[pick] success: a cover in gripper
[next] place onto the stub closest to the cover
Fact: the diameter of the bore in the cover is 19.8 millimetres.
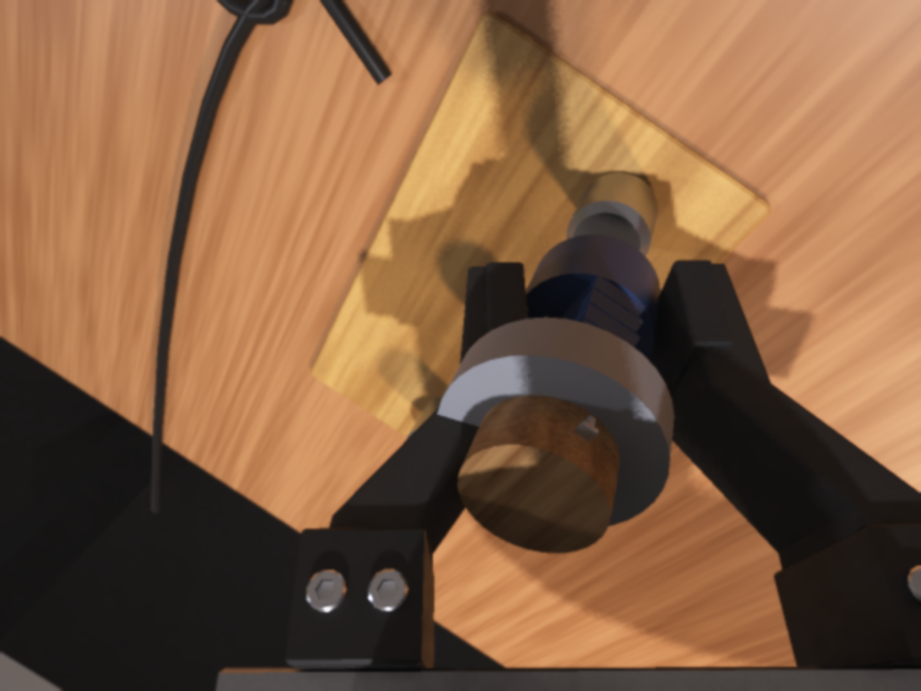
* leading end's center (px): (595, 291)
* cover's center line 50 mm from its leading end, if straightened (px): (536, 459)

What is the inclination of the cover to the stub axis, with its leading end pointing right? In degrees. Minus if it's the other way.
-1.3
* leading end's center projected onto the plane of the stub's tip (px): (609, 249)

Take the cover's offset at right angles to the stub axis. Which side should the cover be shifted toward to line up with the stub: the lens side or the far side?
the lens side
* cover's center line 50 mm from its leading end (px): (544, 458)

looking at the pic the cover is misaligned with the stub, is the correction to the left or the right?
to the left
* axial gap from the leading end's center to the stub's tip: 18.9 mm
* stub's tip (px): (605, 243)
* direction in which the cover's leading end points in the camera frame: [0.32, -0.57, 0.76]
